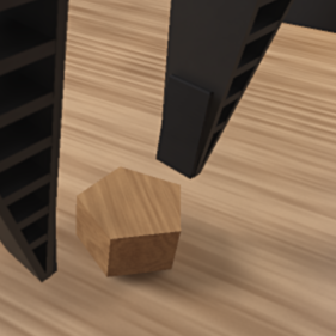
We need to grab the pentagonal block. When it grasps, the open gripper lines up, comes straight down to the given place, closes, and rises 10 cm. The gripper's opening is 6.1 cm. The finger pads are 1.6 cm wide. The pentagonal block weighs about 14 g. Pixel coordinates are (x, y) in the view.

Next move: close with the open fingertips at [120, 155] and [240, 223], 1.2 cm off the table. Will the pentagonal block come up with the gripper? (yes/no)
no
